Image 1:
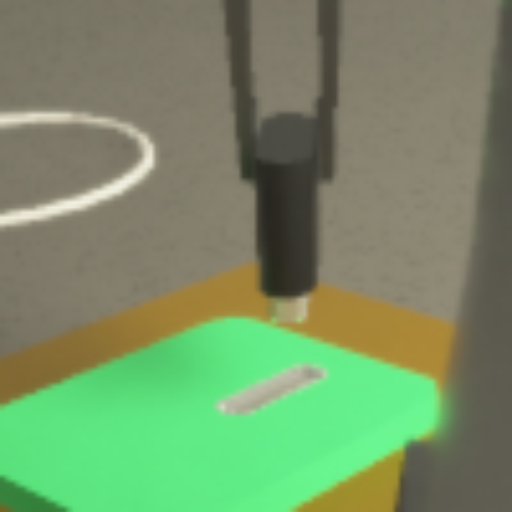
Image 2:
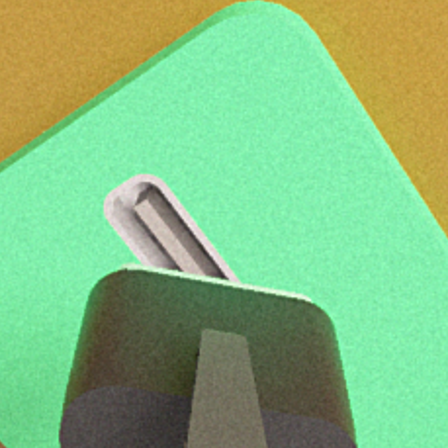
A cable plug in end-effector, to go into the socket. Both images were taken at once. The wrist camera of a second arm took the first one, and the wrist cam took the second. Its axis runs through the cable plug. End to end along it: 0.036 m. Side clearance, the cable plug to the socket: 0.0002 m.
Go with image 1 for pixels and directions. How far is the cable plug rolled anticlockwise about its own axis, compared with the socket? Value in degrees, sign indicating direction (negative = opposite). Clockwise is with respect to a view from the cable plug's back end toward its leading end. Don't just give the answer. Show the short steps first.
Across its leading end, its midline runs from (273, 295) to (309, 295)
Matched to the socket, that would run from (279, 290) to (303, 301)
So it's rolled about 44° anticlockwise
Answer: 44

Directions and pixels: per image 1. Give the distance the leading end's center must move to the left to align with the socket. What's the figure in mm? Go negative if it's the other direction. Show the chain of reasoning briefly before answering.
Leading end at (291, 295), socket at (273, 389)
Gap along the axis ≈ 24.6 mm
Pushed straight in, it lands at (301, 397)
Its miss has a component of 27.2 px to the right
Scale that way ≈ 4.59 px/mm
Offset = 27.2 / 4.59 = 5.9 mm
Answer: 5.9

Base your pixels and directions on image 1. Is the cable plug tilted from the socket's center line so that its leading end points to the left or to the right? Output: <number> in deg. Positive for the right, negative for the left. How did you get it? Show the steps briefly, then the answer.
Leading end at (291, 295)
30 mm back along its center line: (287, 166)
If it were straight, that would be at (278, 162)
The difference has a component of 9.2 px to the right
At about 4.92 px/mm, that's 9.2 / 4.92 = 1.9 mm
Its back end leans asin(1.9 / 30) = 4° that way, so its leading end points to the left
Answer: -4

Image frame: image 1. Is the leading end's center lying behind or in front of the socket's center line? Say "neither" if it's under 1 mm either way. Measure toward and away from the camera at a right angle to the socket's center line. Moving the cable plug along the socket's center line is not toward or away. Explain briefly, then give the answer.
Image 1: leading end at (291, 295), socket at (273, 389)
Image 2: leading end at (212, 305), socket at (182, 261)
Let g be the gap along the axis, d the offset away from image 1's camera, and s the offset to the right in image 1
s ≈ 5.9 mm
In image 1 it looks 19.6 mm out along the axis: 0.9 g + 0.43 d = 19.6
In image 2 it looks 5.0 mm across the axis (right is positive): -0.98 d - 0.18 s = 5.0
Solving: g = 24.7 mm, d = -6.2 mm
Answer: In front

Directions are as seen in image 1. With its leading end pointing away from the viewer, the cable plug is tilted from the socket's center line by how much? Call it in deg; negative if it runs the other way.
4

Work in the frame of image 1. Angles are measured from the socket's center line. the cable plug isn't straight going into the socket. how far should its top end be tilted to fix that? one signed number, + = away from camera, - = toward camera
+4°

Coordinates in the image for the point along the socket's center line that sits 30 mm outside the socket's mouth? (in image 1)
(259, 265)

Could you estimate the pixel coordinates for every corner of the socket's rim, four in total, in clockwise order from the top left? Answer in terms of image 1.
(216, 406), (303, 364), (327, 373), (240, 415)

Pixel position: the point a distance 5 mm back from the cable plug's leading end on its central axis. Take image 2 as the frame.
(212, 322)

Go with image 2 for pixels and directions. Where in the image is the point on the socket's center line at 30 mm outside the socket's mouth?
(156, 363)

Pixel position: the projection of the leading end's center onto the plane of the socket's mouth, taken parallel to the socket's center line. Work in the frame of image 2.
(227, 227)

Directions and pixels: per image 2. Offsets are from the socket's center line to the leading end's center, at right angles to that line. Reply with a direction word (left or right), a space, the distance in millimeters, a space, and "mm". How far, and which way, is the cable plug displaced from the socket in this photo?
right 5.2 mm

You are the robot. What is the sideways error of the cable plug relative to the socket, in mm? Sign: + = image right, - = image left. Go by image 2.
+5.2 mm

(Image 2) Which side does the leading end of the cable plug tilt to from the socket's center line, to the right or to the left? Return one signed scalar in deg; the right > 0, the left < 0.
-4
